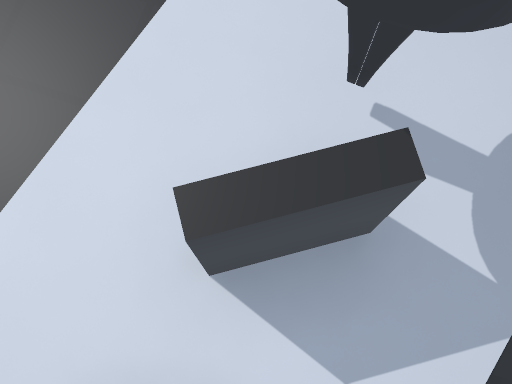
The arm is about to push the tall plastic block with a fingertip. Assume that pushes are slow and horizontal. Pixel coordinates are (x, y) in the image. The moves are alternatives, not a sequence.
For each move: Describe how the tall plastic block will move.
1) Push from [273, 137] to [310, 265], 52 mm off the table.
It starts to tip over.
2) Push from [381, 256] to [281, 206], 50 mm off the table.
It starts to tip over.
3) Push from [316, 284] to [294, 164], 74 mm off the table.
It starts to tip over.
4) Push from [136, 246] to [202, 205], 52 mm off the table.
It slides, and turns clockwise by about 10° (seen from above).
